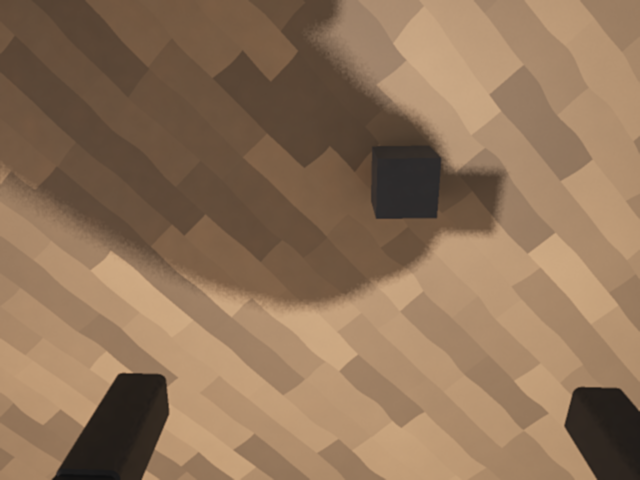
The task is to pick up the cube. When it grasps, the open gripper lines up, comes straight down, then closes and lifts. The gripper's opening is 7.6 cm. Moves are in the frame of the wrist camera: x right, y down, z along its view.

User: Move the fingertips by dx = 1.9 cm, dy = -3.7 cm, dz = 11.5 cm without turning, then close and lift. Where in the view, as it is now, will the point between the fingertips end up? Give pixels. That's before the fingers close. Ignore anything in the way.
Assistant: (386, 224)

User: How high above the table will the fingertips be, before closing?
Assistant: 1.0 cm

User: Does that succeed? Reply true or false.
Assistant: false
